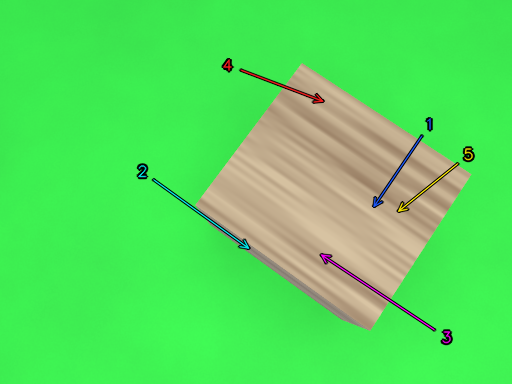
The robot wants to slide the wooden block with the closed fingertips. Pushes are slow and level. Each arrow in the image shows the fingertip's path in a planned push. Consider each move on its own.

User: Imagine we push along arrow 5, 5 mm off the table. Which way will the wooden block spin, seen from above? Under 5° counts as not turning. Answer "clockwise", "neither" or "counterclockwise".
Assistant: clockwise

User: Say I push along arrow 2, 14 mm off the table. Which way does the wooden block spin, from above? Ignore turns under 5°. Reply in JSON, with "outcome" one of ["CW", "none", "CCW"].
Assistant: {"outcome": "CCW"}
